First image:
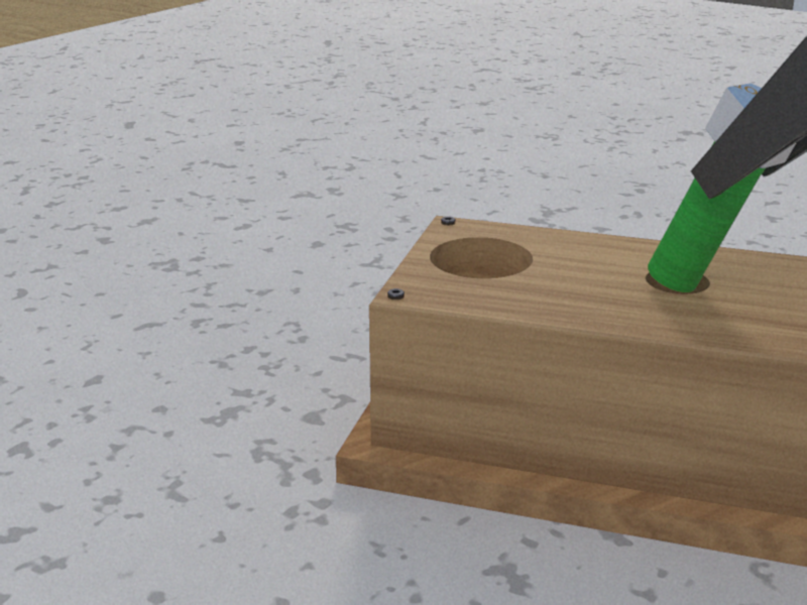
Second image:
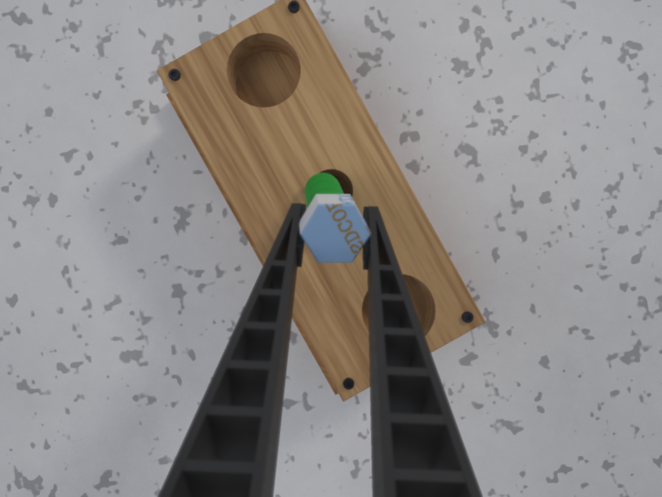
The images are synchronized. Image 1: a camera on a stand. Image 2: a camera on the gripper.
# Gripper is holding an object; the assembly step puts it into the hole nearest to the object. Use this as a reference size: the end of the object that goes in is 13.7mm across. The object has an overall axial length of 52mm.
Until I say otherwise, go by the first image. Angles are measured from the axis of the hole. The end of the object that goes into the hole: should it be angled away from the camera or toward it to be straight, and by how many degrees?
Toward the camera, 6°

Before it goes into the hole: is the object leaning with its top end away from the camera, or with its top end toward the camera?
toward

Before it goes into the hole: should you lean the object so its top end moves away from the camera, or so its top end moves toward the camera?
away

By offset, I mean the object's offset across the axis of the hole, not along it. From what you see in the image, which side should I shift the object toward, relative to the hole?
The right

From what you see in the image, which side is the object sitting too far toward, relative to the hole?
The left

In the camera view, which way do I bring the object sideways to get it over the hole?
To the right

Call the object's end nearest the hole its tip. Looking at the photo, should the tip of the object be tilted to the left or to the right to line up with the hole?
To the right.

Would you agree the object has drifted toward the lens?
Yes

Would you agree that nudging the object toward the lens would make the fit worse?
Yes
